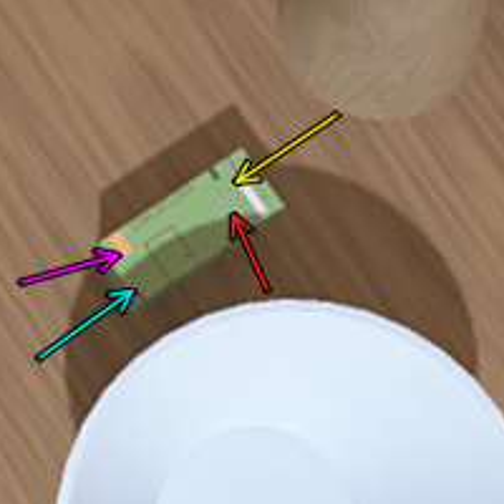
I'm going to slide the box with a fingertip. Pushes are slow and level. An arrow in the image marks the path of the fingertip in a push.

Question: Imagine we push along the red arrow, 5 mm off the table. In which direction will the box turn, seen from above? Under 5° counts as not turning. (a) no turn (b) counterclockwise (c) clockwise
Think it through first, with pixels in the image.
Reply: The push goes from (267, 290) to (233, 215).
In the image, it goes mostly up.
The center of mass is at (186, 234). Projected to the push's height, it's at (183, 239).
The push's line passes right of the center of mass.
Pushing up, right of the center of mass, turns it counterclockwise.
Answer: b
